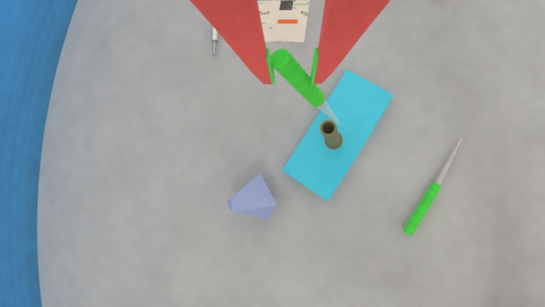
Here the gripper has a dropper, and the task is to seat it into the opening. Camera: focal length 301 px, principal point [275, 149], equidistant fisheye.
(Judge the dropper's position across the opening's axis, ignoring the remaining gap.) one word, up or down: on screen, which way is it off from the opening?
up
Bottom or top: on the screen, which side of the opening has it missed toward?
top
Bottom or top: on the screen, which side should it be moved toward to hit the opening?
bottom
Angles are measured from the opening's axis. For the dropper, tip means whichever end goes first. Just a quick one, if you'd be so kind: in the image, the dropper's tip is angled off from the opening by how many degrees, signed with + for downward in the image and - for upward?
+5°
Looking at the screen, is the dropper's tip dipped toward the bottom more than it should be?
Yes
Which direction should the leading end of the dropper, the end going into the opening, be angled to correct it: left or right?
left
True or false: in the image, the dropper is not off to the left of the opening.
True
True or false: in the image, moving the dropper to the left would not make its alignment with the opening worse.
True
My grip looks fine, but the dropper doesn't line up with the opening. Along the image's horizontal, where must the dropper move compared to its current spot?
To the left of it.
